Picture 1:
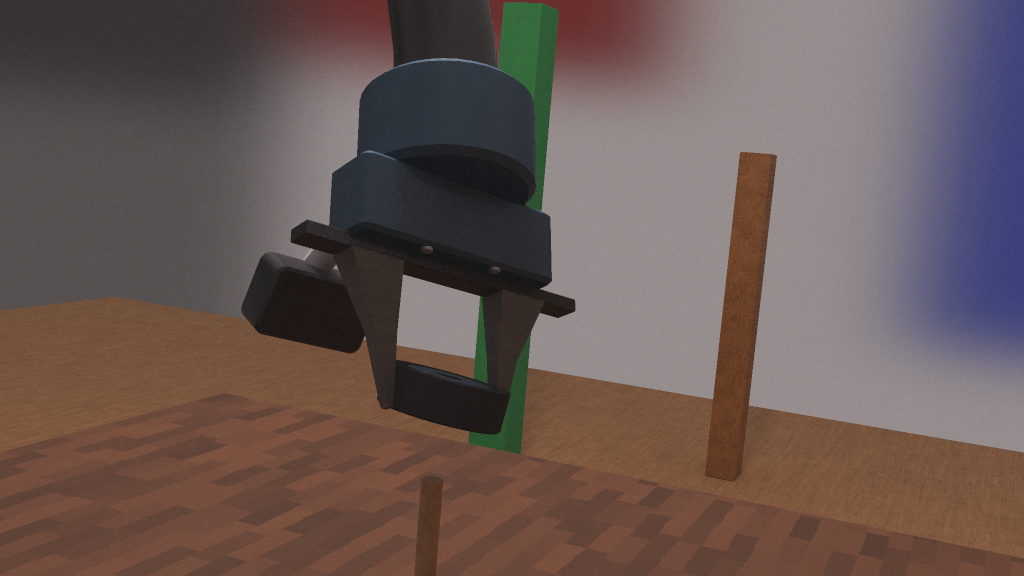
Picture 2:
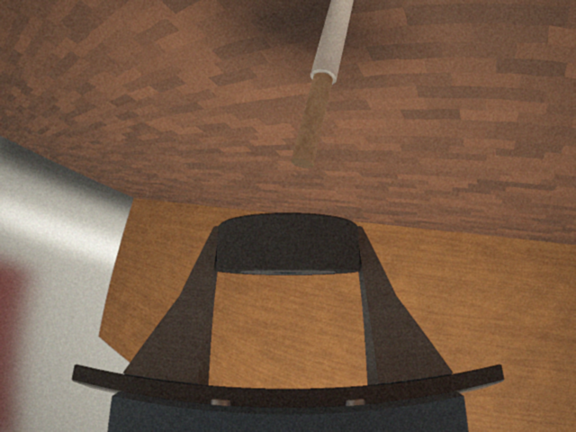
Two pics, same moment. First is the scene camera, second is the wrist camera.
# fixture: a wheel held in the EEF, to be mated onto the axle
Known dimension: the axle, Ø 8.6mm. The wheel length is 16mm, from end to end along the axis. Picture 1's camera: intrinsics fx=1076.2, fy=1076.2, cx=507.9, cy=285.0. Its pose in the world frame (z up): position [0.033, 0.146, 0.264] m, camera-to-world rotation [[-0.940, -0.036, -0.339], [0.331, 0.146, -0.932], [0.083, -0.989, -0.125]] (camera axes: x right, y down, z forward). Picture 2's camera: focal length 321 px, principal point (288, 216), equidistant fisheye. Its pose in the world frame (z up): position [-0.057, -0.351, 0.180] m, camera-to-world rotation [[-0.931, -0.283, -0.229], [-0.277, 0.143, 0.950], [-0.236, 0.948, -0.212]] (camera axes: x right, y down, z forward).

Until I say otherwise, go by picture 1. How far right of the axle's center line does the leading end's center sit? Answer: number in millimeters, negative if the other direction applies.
0.4
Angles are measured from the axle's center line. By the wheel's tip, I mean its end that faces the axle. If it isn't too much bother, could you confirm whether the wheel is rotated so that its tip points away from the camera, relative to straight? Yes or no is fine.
No
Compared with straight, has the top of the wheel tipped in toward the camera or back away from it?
It has tipped 8 degrees back away from the camera.
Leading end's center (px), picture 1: (438, 416)
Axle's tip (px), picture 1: (432, 479)
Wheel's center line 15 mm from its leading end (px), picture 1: (448, 378)
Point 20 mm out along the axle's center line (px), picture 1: (436, 429)
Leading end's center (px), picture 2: (288, 227)
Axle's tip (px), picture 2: (302, 163)
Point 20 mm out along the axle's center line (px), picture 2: (289, 214)
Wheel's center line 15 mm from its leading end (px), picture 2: (287, 270)
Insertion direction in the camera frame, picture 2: [0.24, -0.95, 0.21]
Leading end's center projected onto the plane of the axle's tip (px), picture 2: (303, 163)
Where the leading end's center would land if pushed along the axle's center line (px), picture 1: (433, 479)
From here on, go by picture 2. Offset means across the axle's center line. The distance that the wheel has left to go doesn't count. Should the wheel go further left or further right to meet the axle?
left
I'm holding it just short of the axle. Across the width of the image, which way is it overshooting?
To the right.
